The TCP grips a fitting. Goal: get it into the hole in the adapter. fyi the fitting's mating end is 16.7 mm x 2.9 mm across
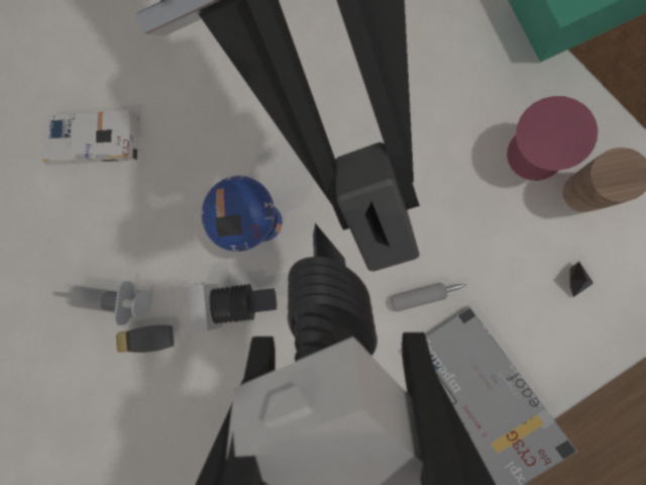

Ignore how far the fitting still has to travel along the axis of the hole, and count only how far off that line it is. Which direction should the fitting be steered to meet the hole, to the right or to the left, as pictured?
It should be steered to the right.

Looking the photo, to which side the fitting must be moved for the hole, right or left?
Right

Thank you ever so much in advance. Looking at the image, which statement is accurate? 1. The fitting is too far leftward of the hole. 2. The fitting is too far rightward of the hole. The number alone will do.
1

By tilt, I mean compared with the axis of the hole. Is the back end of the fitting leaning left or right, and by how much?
Right, 2°

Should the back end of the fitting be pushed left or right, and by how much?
Left, 2°

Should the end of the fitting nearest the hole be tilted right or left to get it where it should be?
right

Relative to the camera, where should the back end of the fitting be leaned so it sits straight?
Toward the camera

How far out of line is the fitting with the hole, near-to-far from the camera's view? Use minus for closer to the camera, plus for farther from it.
+3.6 mm

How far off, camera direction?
3.6 mm too far from the camera.

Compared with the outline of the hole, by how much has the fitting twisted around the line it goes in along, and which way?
Anticlockwise, 11°.
